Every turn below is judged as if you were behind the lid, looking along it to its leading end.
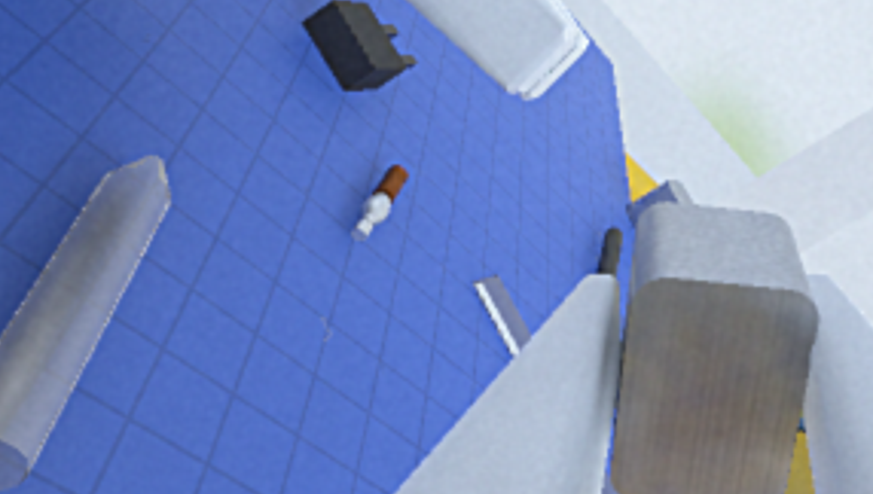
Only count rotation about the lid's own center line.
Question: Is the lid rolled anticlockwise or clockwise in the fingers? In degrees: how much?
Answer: 8° clockwise

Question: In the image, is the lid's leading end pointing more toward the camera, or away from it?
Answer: Away
